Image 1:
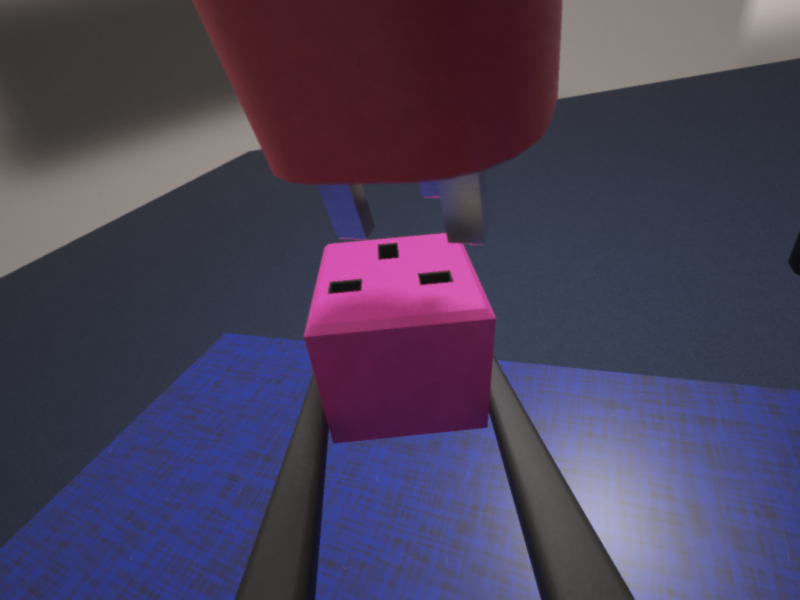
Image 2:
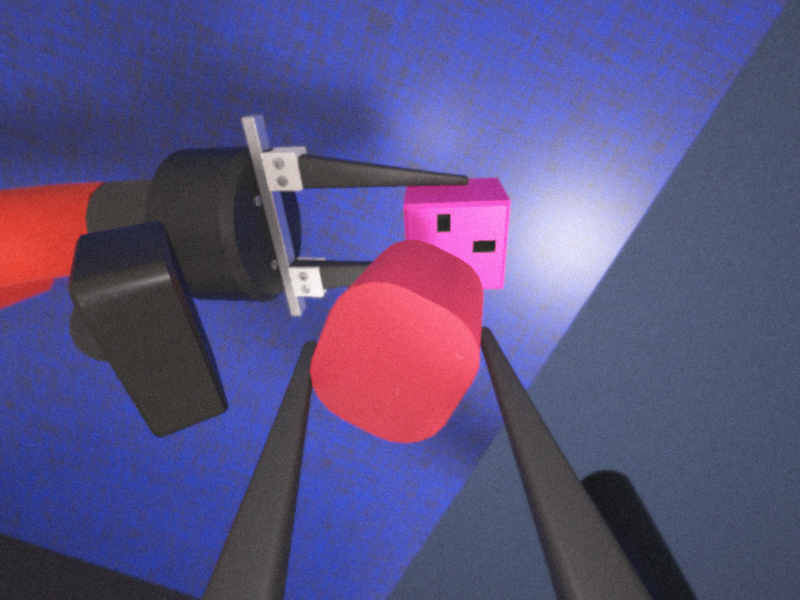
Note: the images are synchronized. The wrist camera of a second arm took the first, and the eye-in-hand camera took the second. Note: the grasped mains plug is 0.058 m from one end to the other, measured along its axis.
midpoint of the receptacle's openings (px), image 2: (466, 247)

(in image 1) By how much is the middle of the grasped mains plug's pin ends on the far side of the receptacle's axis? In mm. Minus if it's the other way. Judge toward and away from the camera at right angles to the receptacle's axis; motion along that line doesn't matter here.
-17

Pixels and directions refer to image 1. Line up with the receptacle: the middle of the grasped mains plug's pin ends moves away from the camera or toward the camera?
away
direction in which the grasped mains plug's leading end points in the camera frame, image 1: [0.21, 0.71, 0.67]
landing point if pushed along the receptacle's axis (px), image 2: (425, 266)
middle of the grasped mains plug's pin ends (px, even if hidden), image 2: (424, 290)

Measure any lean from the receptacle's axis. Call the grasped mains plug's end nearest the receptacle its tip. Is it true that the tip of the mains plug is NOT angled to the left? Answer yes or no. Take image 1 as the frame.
yes

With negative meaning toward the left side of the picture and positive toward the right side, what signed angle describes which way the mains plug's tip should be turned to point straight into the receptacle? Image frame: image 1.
-8°
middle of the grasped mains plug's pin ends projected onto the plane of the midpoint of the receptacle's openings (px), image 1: (429, 296)
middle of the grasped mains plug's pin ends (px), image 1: (426, 208)
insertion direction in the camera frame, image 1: [0.07, 0.83, 0.56]

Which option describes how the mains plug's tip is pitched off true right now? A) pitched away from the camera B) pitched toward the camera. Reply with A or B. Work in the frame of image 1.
A
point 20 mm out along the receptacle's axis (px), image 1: (381, 188)
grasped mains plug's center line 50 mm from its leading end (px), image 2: (396, 354)
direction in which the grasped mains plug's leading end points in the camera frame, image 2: [0.21, -0.39, 0.90]
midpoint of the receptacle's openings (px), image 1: (389, 263)
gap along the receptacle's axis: 21 mm
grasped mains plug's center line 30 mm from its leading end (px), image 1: (390, 27)
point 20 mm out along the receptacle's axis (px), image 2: (470, 268)

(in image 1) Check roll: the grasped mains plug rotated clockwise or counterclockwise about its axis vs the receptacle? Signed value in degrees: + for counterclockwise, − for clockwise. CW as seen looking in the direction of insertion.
-26

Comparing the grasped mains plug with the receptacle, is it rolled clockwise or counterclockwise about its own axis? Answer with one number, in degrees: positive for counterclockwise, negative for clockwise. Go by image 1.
-26
